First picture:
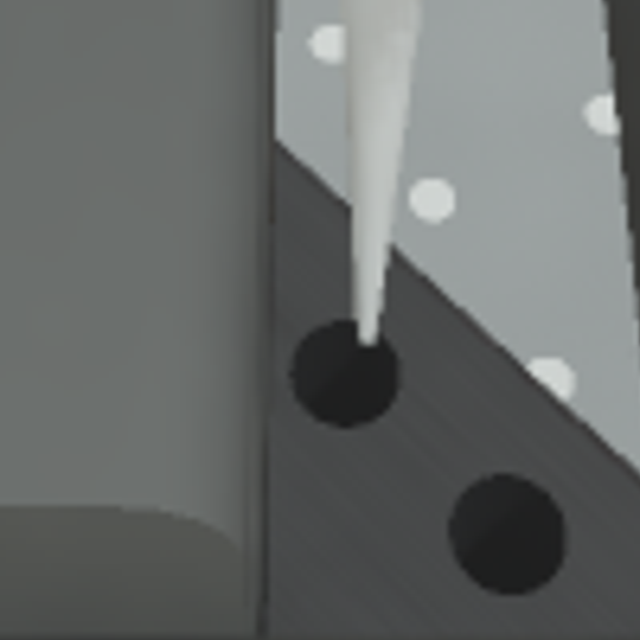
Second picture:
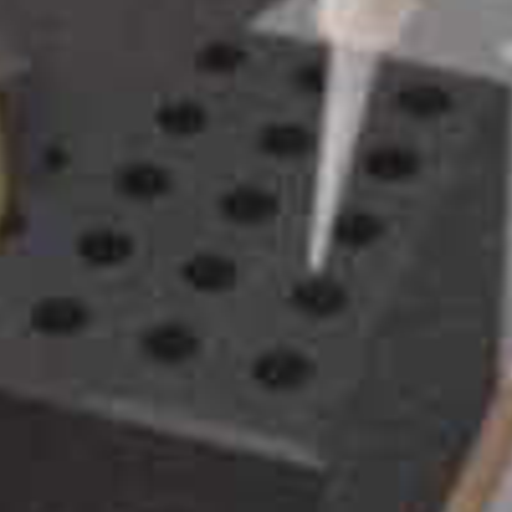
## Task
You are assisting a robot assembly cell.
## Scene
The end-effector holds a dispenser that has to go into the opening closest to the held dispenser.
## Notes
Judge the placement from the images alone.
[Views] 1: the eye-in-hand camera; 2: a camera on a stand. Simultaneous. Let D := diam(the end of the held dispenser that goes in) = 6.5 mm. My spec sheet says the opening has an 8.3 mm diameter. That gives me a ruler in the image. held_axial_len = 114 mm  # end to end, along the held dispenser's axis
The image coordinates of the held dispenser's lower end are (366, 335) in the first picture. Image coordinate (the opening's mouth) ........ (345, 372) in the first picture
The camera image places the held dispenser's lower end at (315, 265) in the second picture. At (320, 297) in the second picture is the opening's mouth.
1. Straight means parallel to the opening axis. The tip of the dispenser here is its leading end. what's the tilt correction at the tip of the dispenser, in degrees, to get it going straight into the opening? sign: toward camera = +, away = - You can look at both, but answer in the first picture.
-9°

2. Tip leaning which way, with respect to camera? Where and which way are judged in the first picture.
Toward the camera.
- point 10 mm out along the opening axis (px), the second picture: (321, 241)
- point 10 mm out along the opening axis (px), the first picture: (347, 291)
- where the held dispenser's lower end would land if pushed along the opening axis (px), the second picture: (314, 307)
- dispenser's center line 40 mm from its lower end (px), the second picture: (361, 22)

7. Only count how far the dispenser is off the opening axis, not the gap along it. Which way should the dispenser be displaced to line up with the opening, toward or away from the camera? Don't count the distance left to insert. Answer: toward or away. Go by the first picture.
away
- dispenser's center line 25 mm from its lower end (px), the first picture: (378, 66)
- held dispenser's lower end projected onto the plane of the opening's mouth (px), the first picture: (364, 393)
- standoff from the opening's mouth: 7 mm

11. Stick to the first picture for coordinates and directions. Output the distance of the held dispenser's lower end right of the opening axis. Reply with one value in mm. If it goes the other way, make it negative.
1

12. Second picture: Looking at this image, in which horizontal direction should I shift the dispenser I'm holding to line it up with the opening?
To the right.

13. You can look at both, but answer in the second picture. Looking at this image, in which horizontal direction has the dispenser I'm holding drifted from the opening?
To the left.

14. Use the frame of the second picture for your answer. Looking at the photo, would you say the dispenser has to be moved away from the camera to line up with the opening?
Yes

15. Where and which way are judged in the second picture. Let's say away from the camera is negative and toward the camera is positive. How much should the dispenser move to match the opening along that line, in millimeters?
-2 mm

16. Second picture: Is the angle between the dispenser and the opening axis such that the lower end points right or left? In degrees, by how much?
left, 8 deg
